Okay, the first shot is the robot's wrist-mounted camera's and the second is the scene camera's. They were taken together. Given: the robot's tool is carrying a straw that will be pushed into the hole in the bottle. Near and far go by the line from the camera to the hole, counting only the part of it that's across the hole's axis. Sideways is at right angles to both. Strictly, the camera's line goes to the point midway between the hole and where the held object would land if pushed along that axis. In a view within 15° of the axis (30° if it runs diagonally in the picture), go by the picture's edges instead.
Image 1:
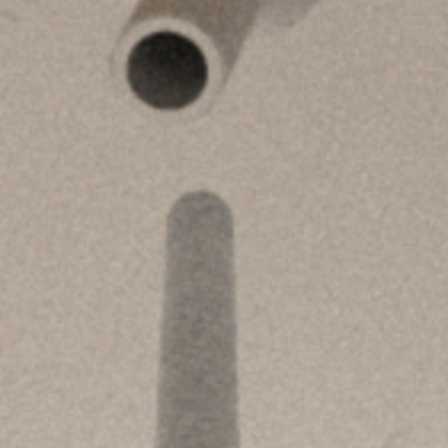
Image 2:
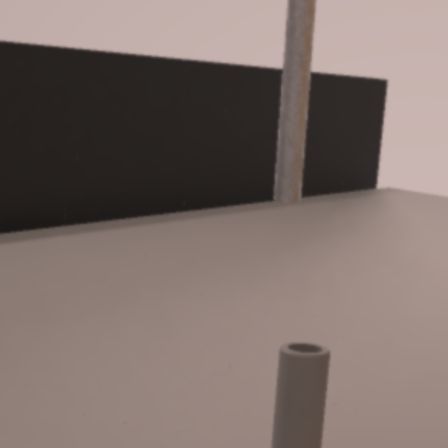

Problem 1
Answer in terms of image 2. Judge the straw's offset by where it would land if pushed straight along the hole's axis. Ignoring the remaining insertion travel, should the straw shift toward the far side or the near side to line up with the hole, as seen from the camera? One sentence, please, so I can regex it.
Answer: It should shift toward the far side.
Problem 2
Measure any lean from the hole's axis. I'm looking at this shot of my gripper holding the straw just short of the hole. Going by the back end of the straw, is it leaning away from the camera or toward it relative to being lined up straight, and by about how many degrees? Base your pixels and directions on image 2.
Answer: Toward the camera, 8°
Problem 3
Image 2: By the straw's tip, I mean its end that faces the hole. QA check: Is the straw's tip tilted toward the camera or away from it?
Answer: The tip is tilted 8° away from the camera.
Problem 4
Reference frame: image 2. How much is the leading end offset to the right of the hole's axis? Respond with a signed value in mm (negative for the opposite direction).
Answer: -5.8
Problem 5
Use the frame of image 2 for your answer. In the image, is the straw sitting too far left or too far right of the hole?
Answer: Left
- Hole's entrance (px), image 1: [166, 71]
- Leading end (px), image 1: [199, 222]
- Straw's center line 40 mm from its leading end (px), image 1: [197, 403]
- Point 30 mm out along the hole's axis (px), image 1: [107, 182]
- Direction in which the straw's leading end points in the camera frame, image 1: [0.01, -0.26, 0.97]
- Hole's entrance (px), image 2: [305, 348]
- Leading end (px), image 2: [287, 199]
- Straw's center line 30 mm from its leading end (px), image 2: [299, 32]
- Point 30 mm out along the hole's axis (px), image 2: [319, 195]
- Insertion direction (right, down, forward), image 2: [-0.11, 0.96, 0.25]
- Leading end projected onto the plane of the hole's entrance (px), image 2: [274, 351]
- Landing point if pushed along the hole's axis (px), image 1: [246, 109]
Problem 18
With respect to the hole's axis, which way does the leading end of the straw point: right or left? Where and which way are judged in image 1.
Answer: Left
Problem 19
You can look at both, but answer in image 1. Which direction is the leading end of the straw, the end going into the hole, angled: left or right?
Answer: left
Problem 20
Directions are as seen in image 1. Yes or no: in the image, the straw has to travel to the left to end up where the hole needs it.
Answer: Yes
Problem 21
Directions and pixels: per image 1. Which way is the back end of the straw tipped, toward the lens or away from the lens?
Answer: Toward the lens
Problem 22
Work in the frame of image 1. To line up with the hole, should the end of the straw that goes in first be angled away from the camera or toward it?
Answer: toward
